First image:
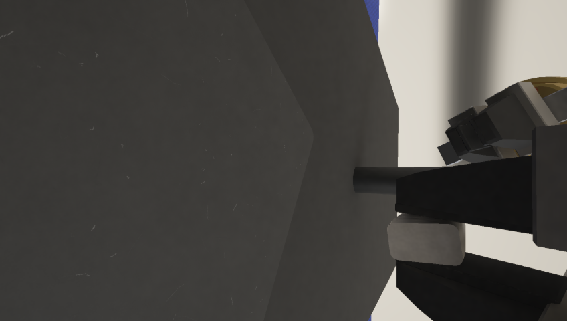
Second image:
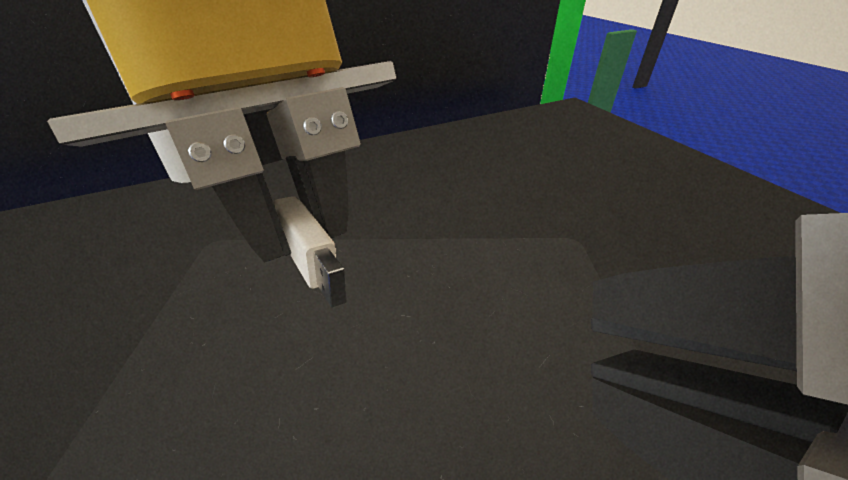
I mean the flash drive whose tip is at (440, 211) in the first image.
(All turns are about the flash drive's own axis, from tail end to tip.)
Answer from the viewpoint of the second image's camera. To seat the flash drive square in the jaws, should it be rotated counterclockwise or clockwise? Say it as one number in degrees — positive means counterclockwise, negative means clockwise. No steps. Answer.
7

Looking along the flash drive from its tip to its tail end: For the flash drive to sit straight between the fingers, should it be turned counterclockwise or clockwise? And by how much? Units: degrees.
7 deg counterclockwise

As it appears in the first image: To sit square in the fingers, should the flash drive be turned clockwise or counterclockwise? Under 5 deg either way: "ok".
clockwise

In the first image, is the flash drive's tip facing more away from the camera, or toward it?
away

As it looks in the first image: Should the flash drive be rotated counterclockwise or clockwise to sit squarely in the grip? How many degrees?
7 deg clockwise
